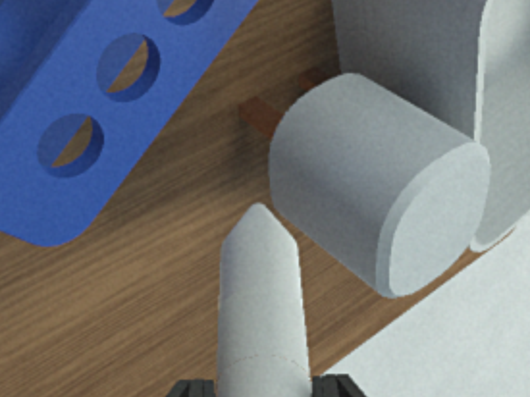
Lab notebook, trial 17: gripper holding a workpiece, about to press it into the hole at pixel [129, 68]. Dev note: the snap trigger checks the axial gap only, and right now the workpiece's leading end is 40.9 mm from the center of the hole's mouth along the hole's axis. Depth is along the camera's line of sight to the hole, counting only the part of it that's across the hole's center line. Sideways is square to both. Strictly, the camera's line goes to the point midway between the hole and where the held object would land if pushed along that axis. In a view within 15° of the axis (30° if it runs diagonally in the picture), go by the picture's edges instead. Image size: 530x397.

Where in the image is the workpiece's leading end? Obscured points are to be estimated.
x=257, y=210
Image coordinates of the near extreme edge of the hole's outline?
x=105, y=48
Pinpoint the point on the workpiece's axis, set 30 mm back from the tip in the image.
x=262, y=349
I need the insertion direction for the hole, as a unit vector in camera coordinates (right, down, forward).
[-0.63, -0.54, 0.56]
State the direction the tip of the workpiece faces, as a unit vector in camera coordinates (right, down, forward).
[-0.04, -0.65, 0.75]
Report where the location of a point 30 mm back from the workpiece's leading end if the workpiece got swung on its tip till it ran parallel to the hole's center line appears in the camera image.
x=388, y=318
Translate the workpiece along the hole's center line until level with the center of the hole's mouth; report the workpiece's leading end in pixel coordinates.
x=128, y=104
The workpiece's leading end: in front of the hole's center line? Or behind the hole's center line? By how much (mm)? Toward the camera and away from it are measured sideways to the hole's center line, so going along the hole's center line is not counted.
Behind, 5.1 mm
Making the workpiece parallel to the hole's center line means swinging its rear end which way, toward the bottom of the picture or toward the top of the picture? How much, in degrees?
Up, 27°
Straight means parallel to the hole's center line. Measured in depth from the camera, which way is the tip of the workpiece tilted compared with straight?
Away from the camera
